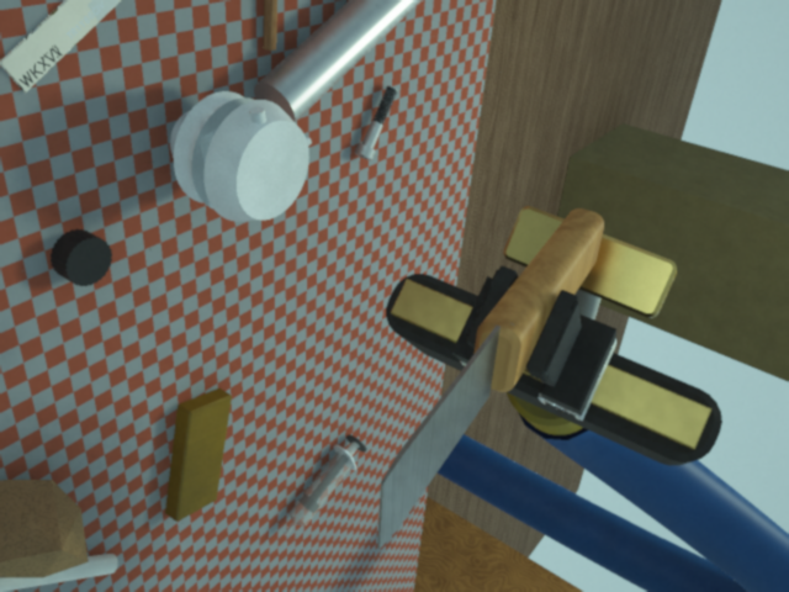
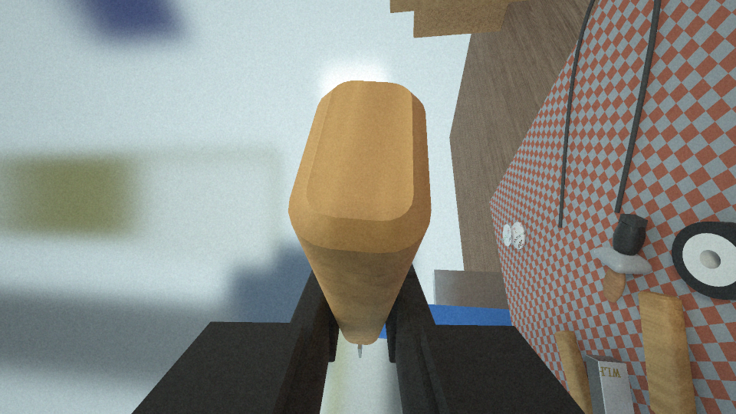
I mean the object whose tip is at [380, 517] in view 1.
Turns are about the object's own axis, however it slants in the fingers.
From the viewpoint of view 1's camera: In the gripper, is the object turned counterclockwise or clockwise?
counterclockwise

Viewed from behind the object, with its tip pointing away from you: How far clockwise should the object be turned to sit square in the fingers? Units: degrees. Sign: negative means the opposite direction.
-4

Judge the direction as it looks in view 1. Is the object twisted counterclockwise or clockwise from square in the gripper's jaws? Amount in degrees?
counterclockwise, 4°
